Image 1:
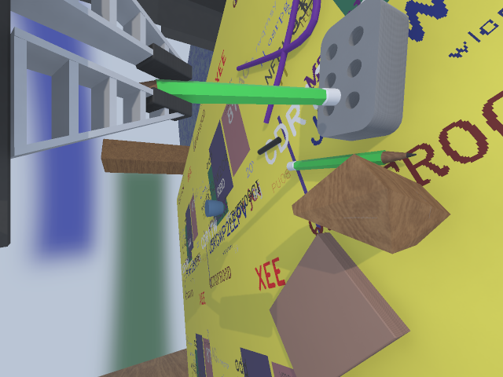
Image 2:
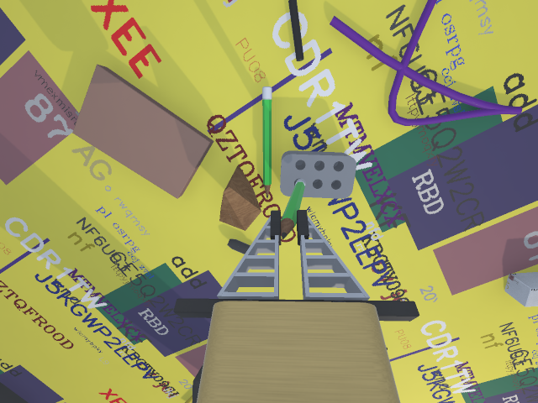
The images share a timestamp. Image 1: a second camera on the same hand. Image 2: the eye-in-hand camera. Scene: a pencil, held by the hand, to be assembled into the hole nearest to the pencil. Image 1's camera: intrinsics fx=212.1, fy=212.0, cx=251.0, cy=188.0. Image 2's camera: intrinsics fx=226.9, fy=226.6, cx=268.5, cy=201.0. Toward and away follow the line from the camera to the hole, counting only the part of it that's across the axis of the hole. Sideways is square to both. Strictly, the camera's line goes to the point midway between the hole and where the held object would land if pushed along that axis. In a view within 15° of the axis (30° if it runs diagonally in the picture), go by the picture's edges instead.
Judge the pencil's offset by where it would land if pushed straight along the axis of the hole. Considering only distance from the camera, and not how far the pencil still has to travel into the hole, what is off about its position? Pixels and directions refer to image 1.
It is too far from the camera
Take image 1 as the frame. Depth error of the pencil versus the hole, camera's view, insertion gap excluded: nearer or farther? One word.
farther
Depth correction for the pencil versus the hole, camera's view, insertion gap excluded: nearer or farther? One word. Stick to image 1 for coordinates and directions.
nearer
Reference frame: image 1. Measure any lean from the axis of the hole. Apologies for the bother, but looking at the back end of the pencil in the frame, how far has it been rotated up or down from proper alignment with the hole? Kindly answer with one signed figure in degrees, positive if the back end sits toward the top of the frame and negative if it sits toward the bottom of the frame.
-8.3°
